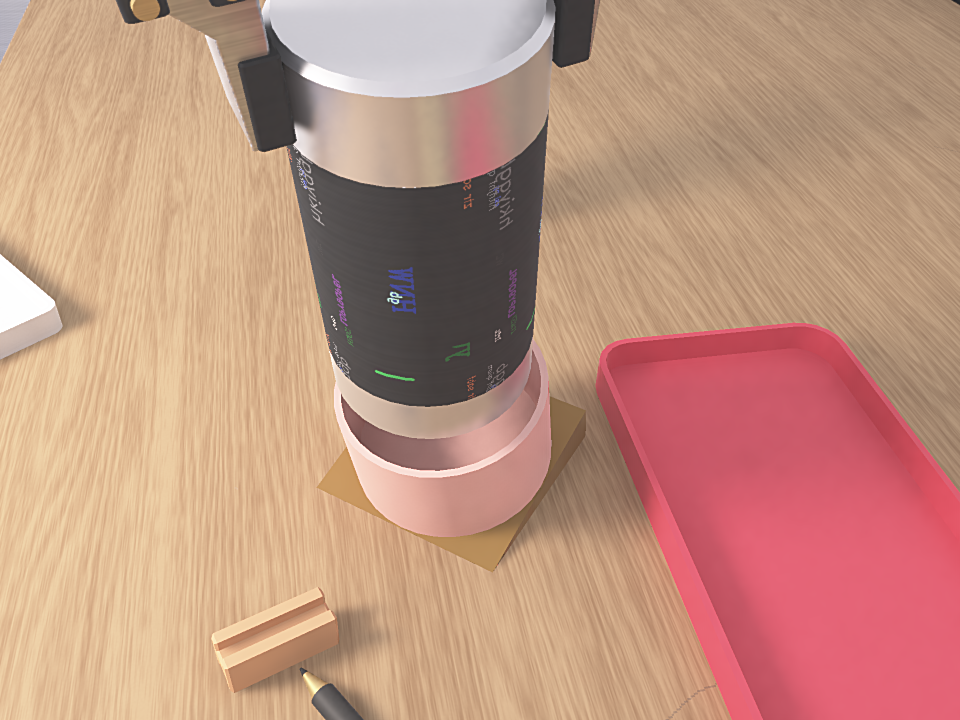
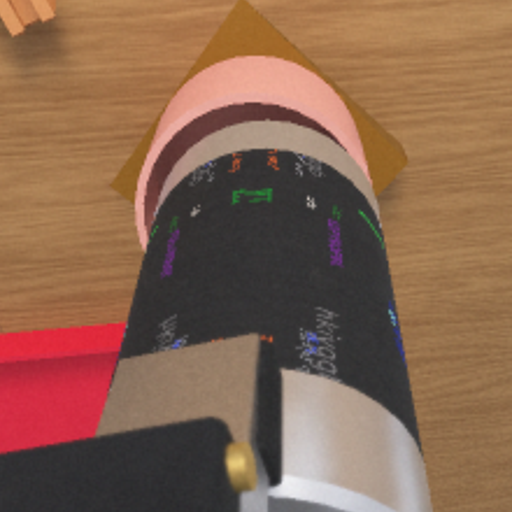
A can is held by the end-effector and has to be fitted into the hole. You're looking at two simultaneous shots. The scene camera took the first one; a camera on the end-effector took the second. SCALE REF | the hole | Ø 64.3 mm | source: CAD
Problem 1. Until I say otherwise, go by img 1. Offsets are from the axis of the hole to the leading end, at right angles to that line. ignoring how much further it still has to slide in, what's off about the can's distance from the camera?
it's too far
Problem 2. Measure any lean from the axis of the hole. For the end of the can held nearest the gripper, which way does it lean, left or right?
right
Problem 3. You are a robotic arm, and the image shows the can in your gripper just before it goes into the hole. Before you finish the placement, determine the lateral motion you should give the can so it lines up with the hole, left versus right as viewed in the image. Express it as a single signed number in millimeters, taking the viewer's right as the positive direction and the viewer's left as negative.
+0.8 mm
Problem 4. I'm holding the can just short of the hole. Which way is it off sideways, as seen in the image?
Left.
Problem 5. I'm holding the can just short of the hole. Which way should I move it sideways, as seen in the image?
Right.
